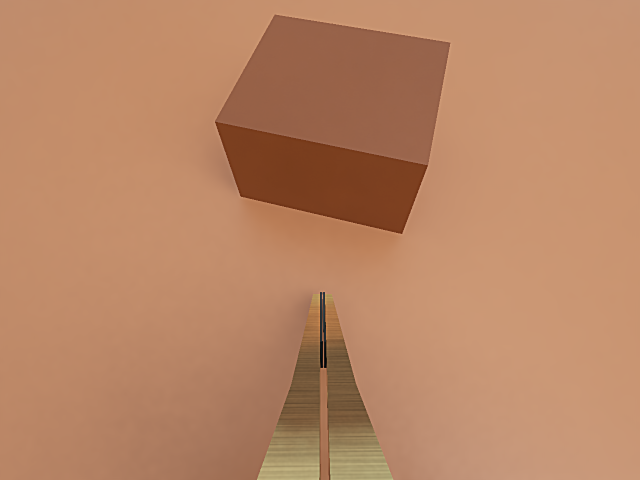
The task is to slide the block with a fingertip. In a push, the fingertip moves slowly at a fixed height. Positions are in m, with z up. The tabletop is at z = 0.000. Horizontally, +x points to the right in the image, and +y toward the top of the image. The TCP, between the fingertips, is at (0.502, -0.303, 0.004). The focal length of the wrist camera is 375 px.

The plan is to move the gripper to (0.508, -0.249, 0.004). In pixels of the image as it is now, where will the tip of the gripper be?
(336, 182)

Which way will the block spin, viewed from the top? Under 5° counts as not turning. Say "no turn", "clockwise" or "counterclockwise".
no turn

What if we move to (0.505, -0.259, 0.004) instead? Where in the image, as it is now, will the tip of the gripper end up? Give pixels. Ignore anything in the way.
(329, 202)
